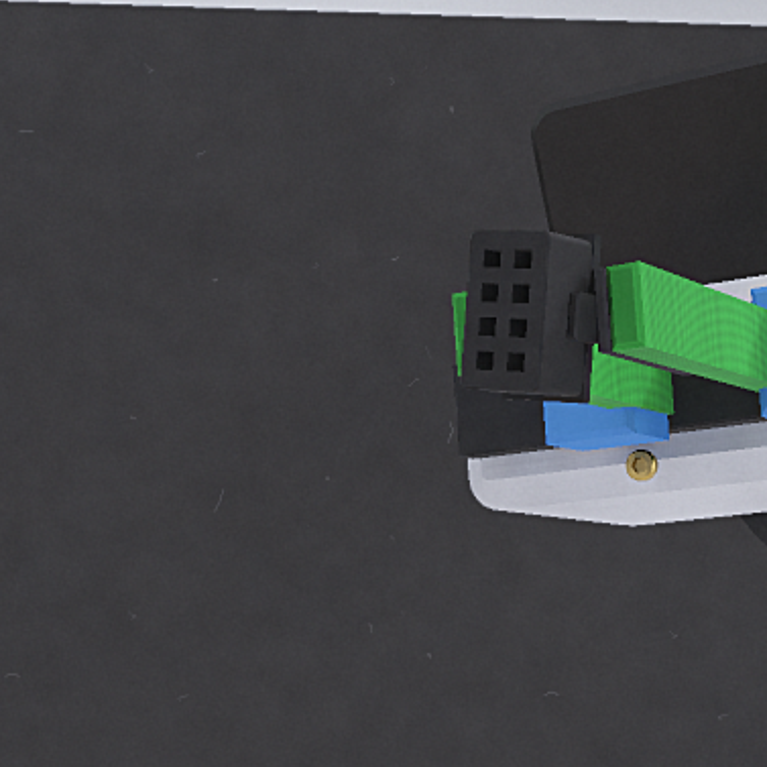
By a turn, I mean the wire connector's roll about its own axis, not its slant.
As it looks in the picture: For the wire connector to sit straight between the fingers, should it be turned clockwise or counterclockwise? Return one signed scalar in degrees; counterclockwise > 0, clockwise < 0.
11

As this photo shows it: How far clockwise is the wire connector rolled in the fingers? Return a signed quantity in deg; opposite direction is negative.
11

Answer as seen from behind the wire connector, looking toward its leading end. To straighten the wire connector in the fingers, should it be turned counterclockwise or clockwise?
clockwise
